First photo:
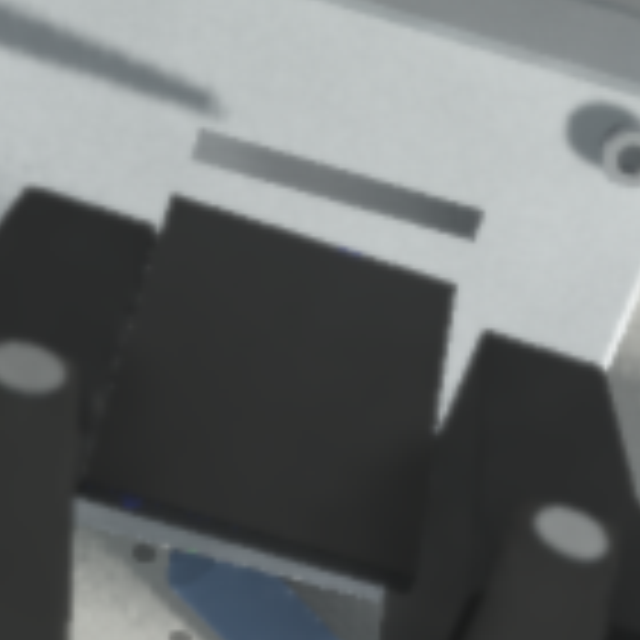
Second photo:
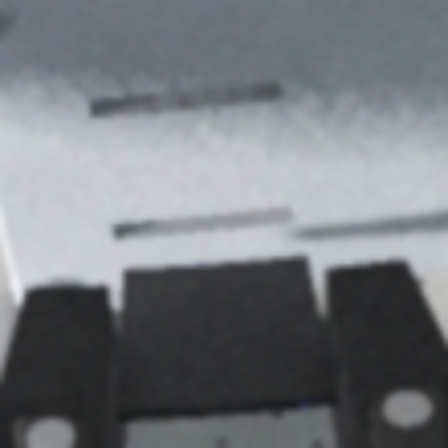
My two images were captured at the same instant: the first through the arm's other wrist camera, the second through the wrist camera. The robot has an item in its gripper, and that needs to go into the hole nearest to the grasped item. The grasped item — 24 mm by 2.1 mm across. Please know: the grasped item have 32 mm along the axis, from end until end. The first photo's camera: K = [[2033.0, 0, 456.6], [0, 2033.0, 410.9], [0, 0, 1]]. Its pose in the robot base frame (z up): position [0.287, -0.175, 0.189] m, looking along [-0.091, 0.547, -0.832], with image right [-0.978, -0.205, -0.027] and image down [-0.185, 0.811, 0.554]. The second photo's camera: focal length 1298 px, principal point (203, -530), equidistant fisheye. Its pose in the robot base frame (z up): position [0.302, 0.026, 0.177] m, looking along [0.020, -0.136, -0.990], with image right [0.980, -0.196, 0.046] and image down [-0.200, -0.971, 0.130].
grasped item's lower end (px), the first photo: (313, 245)
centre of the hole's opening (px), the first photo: (338, 185)
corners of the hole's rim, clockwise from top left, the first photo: (198, 127), (485, 210), (474, 241), (190, 159)
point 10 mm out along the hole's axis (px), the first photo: (329, 242)
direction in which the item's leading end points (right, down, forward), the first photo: [0.09, -0.70, 0.71]
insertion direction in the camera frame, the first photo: [0.03, -0.55, 0.83]
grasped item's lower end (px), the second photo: (215, 268)
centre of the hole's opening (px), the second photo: (203, 224)
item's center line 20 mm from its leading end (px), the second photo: (222, 351)
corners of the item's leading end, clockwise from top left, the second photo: (122, 267), (307, 253), (308, 266), (123, 280)
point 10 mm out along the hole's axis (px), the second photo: (207, 271)
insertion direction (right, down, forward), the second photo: [-0.05, -0.13, 0.99]
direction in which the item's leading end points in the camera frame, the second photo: [-0.03, 0.06, 1.00]
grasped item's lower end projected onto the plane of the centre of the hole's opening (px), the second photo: (211, 220)
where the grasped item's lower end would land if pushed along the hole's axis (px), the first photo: (323, 187)
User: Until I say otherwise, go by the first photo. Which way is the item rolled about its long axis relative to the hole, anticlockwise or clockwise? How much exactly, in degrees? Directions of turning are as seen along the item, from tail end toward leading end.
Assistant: 2° clockwise
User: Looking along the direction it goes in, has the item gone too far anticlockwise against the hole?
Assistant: No
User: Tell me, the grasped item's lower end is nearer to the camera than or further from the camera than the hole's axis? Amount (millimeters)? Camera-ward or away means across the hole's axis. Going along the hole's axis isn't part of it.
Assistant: 0.5 mm further
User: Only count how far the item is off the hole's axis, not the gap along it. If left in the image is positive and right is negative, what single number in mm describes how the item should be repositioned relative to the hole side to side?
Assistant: -1.2 mm
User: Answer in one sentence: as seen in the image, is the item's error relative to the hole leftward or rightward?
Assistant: Its error is leftward.
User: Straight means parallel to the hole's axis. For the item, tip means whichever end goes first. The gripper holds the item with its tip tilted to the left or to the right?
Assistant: The tip is tilted to the right.
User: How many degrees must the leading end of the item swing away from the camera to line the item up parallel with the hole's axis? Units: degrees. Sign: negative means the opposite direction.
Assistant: 11
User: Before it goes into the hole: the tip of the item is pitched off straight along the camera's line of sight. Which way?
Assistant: Toward the lens
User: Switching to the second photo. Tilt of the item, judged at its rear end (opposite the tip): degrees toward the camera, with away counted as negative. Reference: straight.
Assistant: 11°
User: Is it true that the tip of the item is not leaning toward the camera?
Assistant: Yes
